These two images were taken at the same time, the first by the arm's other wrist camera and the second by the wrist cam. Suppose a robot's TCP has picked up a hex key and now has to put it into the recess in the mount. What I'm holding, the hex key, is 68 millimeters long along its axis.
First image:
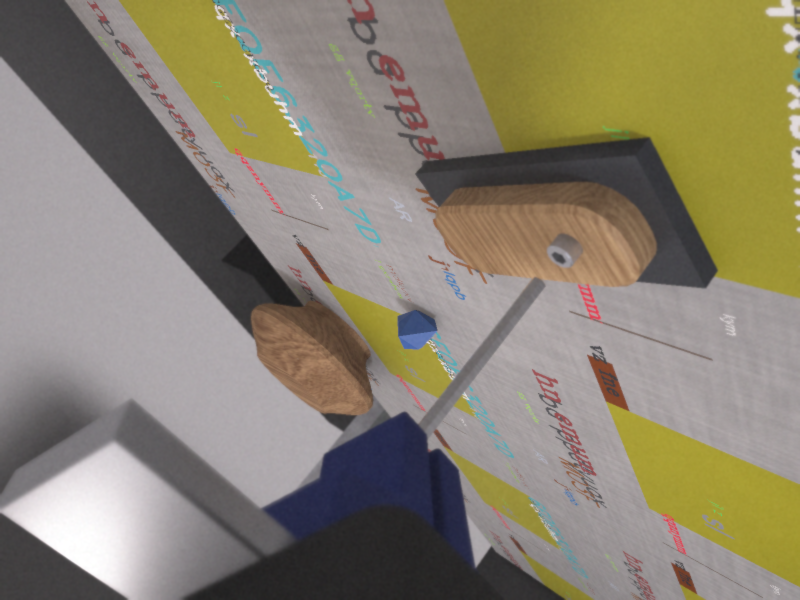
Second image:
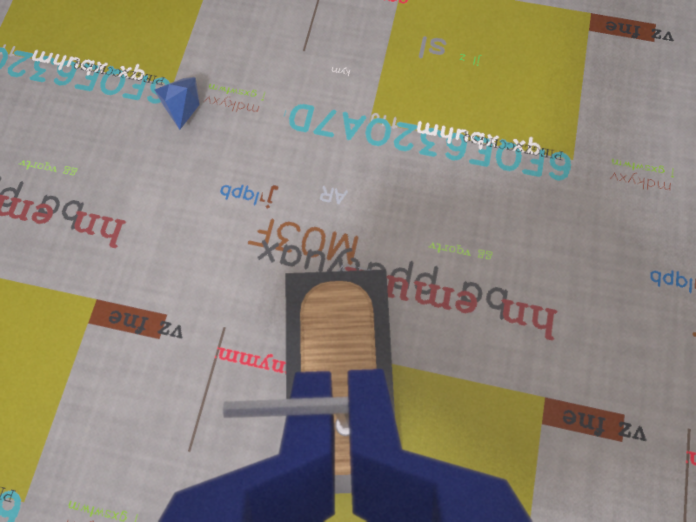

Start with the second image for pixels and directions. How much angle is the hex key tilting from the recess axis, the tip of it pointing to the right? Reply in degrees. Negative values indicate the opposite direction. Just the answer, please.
0
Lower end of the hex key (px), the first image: (539, 281)
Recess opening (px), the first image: (558, 258)
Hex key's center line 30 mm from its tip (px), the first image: (457, 386)
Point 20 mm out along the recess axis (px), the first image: (506, 324)
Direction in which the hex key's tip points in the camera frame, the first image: [0.62, -0.72, 0.32]
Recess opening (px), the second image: (345, 424)
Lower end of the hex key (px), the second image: (345, 422)
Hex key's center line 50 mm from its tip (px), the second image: (341, 411)
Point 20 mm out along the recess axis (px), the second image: (344, 420)
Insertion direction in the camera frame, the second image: [0.01, 0.31, 0.95]
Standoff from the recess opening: 8 mm
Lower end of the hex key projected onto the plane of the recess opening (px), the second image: (346, 424)
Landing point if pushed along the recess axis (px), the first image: (558, 257)
